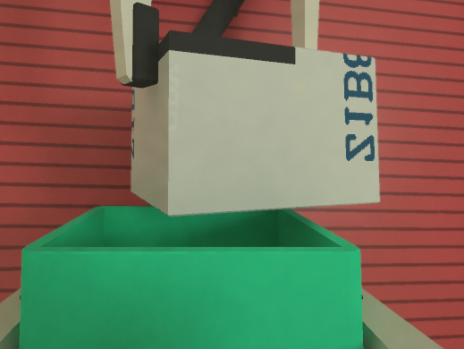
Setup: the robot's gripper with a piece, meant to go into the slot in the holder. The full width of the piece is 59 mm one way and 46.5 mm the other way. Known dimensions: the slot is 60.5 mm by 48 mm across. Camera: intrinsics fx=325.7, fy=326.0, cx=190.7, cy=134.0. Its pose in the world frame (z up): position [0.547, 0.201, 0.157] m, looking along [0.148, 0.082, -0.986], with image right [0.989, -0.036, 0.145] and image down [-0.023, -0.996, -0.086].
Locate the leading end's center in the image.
(240, 197)
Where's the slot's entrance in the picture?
(191, 221)
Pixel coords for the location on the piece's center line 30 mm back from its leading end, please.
(239, 99)
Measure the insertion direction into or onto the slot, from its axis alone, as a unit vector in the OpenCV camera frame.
[0.00, 1.00, -0.06]
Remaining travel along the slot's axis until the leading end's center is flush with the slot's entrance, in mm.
5.4 mm
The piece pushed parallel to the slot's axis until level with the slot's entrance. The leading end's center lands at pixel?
(240, 214)
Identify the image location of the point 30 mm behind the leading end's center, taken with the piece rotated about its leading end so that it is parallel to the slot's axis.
(239, 99)
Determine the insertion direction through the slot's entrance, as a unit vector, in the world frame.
[-0.03, -1.00, -0.03]
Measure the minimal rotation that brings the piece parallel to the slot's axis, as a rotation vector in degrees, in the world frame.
[0, 0, 0]
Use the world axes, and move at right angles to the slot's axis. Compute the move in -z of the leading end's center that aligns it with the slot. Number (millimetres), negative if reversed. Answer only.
-7.6
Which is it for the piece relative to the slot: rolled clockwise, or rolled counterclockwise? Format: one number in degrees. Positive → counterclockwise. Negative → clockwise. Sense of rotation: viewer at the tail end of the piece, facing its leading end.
20
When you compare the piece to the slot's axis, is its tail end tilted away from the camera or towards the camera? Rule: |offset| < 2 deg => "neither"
neither
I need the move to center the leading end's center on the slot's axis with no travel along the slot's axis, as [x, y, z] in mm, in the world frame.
[-16.3, 0.3, 7.6]
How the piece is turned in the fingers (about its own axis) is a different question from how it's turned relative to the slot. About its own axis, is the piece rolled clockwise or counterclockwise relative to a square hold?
Clockwise
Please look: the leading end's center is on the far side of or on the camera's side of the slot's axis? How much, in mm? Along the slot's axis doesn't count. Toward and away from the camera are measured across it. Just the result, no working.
Far side, 11.0 mm
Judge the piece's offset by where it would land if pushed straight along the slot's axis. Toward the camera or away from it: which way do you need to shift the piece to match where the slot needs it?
Toward
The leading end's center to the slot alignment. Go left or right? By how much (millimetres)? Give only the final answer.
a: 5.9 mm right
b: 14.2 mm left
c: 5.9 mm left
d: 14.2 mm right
b
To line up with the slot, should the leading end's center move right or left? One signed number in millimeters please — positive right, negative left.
-14.2
